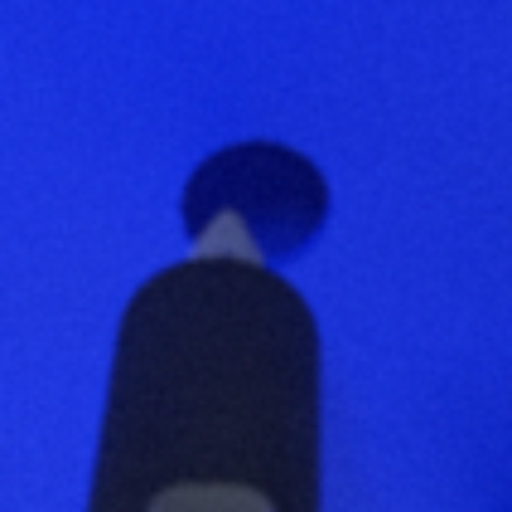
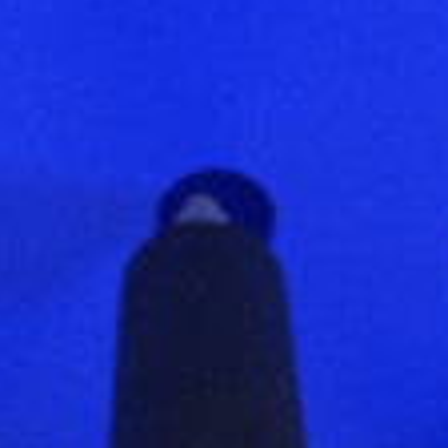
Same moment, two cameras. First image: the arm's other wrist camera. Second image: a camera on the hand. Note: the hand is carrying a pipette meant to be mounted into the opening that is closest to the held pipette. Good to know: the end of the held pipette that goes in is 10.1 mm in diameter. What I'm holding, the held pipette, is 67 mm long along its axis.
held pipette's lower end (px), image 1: (228, 224)
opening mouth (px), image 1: (255, 208)
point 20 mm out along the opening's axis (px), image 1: (268, 362)
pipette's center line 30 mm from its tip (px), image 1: (206, 475)
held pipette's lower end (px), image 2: (201, 205)
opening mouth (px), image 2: (215, 222)
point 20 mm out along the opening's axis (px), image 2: (220, 354)
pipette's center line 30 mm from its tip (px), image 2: (205, 392)
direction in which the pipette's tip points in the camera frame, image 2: [0.02, -0.45, 0.89]
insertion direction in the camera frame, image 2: [0.02, -0.51, 0.86]
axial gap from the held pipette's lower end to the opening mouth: 0.2 mm
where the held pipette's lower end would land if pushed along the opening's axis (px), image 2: (201, 203)
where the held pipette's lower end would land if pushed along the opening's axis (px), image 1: (228, 223)
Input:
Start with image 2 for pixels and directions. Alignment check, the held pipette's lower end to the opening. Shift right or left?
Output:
right
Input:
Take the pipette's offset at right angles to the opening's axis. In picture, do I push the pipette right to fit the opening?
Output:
Yes
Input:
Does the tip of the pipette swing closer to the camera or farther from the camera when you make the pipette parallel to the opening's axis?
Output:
closer
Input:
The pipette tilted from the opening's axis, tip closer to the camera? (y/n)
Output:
no
